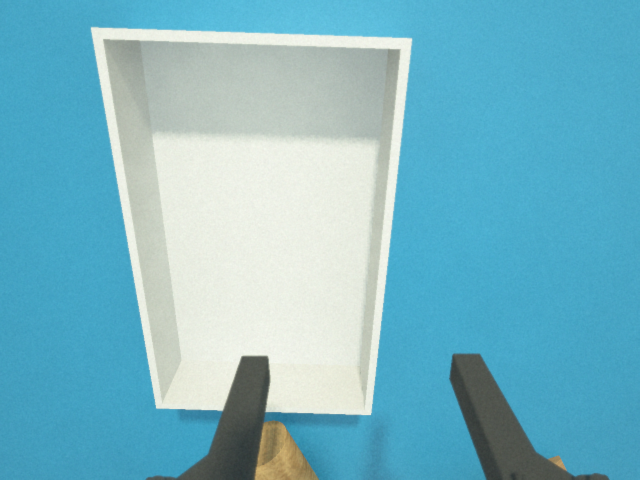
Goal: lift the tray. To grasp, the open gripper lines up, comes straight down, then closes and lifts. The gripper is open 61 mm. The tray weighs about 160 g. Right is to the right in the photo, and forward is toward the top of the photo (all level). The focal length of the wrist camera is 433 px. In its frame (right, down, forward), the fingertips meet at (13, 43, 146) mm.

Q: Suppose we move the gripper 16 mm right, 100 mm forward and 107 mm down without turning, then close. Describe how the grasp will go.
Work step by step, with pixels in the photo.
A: Open fingertips: (319, 41) and (451, 38)
Their height above the table: 9 mm
Way in: a finger hits the tray at (295, 45).
Answer: A finger hits the tray on the way in.

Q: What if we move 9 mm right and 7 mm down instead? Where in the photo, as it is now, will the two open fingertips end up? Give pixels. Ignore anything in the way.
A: (297, 354) and (470, 352)
